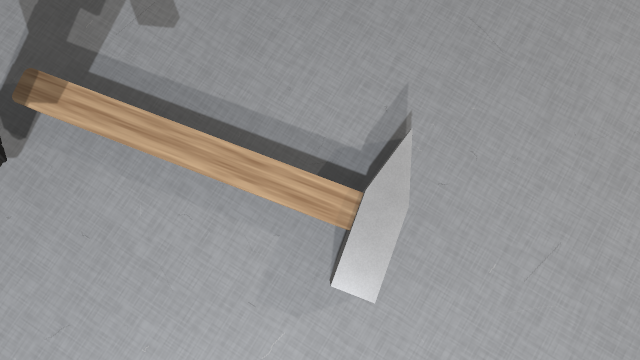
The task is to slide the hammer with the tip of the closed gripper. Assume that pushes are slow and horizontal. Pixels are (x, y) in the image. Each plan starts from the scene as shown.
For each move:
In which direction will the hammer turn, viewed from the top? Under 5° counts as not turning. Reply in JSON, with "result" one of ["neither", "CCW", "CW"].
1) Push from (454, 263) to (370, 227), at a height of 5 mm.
{"result": "neither"}
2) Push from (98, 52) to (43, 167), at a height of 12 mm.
{"result": "CCW"}
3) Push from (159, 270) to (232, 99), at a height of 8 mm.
{"result": "CW"}
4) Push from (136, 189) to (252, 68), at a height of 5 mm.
{"result": "CW"}
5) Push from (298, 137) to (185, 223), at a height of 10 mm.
{"result": "CCW"}
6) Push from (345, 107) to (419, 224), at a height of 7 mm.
{"result": "CW"}
